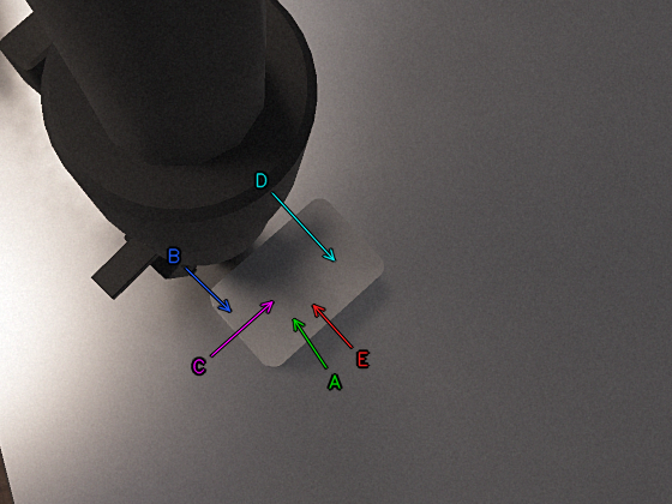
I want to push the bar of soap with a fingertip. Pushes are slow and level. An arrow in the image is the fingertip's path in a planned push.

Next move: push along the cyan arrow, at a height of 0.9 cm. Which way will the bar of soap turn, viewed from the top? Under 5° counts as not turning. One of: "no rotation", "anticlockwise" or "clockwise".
clockwise
